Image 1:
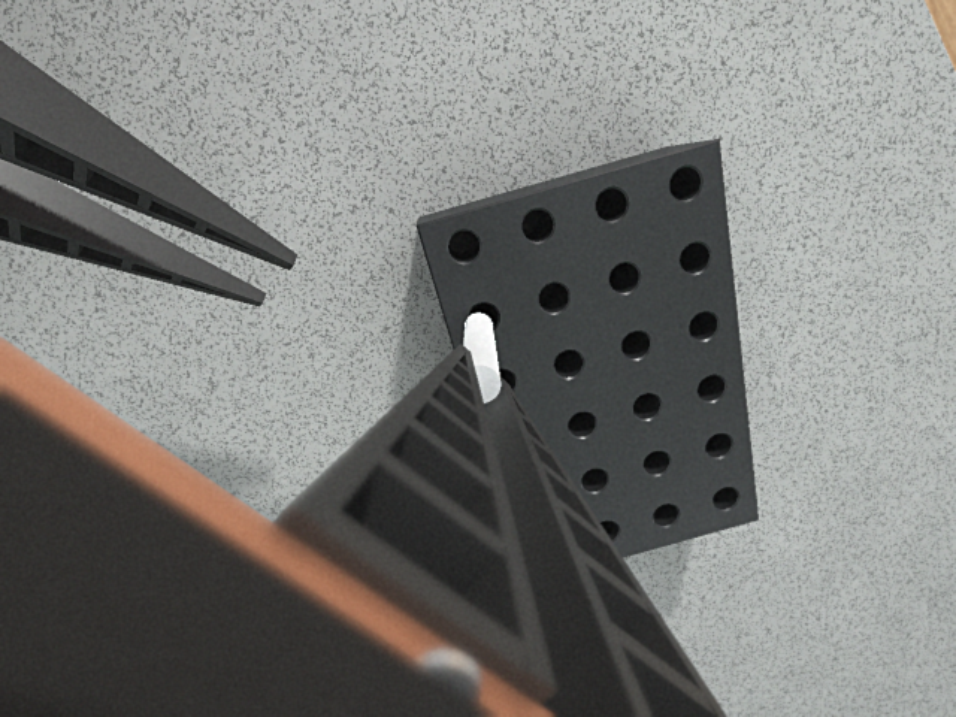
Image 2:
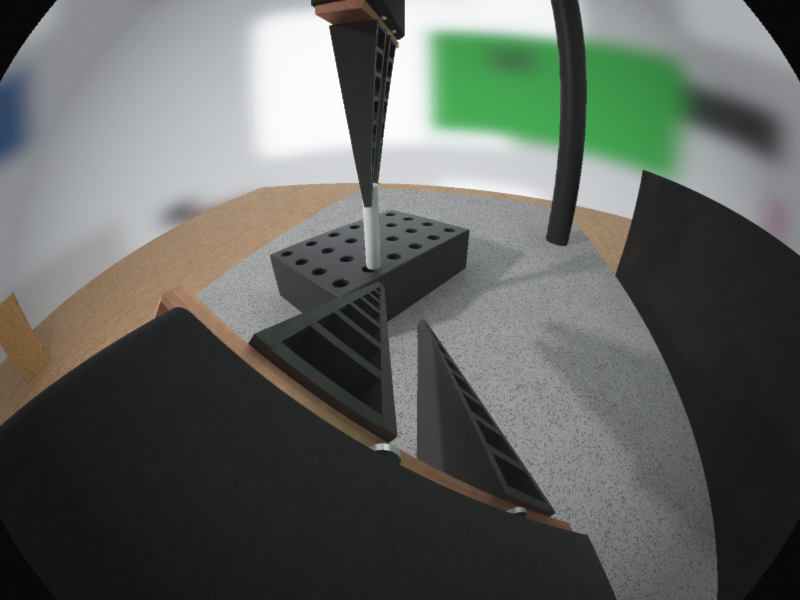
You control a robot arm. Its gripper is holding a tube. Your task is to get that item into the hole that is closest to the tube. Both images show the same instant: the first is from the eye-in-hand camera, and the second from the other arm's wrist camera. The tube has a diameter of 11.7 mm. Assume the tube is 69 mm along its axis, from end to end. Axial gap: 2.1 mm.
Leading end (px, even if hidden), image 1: [478, 326]
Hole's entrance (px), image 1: [483, 318]
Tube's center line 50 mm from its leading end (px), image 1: [479, 363]
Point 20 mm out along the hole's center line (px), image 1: [488, 331]
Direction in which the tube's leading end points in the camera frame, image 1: [-0.01, -0.30, 0.95]
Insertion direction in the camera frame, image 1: [-0.08, -0.32, 0.94]
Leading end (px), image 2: [373, 266]
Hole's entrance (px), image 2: [369, 268]
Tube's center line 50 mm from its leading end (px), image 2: [370, 209]
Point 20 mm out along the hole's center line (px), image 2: [367, 246]
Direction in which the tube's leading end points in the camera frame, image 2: [-0.01, 0.78, 0.62]
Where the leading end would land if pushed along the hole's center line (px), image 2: [373, 268]
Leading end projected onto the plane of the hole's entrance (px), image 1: [478, 325]
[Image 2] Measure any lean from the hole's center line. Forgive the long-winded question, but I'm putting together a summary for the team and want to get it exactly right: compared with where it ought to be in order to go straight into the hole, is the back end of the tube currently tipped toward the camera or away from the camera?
Toward
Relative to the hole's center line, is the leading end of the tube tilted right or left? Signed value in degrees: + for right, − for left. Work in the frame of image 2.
-0.9
